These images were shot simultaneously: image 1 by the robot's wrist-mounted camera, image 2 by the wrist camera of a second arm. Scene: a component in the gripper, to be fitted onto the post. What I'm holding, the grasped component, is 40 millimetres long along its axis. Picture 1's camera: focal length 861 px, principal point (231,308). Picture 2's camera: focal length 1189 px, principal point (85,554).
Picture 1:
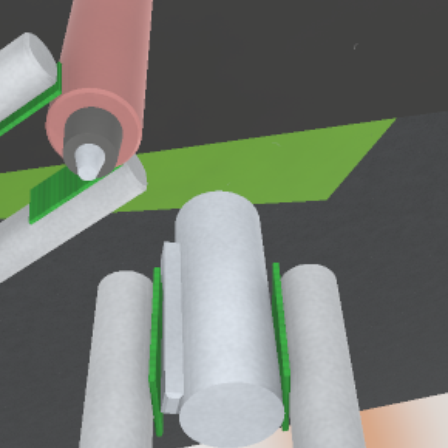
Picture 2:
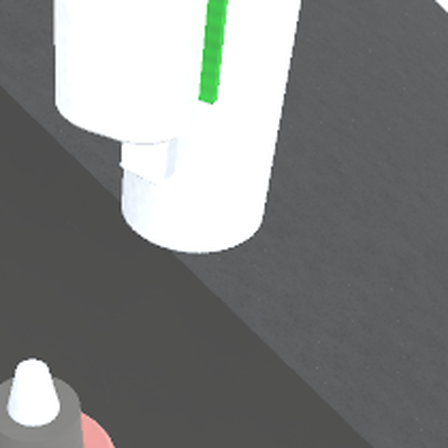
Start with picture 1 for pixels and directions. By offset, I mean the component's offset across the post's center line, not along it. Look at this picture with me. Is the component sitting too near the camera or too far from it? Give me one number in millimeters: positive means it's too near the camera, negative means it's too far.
-3.5 mm
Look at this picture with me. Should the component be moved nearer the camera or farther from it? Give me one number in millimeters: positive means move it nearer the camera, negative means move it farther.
+3.5 mm
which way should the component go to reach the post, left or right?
left
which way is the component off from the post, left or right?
right
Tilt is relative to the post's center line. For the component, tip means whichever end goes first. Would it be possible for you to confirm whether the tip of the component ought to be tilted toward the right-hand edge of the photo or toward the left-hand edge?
It ought to be tilted toward the right-hand edge.
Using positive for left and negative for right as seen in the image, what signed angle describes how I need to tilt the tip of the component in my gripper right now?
-2°
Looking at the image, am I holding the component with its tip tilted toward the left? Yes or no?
Yes
